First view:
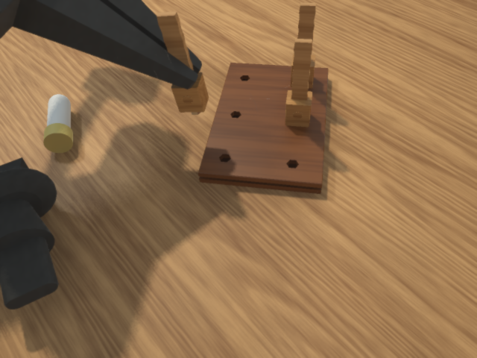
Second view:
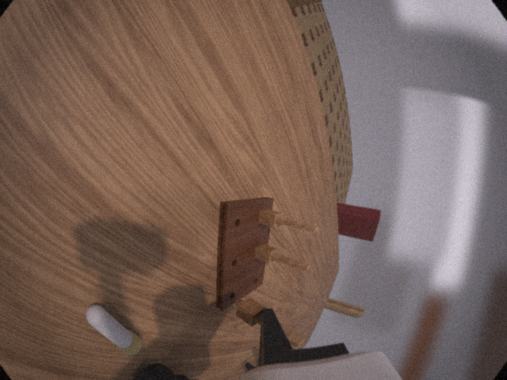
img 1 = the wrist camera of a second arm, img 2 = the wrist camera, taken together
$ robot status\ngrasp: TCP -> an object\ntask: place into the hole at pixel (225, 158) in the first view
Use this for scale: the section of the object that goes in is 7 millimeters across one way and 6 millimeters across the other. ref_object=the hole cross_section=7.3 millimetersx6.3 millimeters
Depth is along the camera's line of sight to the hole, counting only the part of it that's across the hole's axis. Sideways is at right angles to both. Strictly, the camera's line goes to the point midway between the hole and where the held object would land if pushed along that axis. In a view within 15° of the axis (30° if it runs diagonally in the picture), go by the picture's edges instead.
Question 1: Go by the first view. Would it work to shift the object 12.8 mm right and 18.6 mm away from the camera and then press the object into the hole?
No. That move goes the wrong way. Swing the object's rear end 6° right, pivoting on its tip. Shift the object 12.8 mm right and 18.6 mm toward the camera. Then push it straight in.
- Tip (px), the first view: (196, 111)
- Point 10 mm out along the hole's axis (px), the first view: (223, 145)
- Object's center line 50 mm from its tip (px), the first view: (172, 34)
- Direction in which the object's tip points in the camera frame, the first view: [0.15, 0.63, 0.76]
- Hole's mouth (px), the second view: (232, 295)
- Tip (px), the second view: (238, 303)
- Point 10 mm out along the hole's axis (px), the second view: (240, 300)
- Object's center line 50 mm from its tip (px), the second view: (289, 335)
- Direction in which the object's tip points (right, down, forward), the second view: [-0.73, -0.17, 0.66]
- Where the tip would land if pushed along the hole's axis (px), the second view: (219, 291)
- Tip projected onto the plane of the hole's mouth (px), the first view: (200, 138)
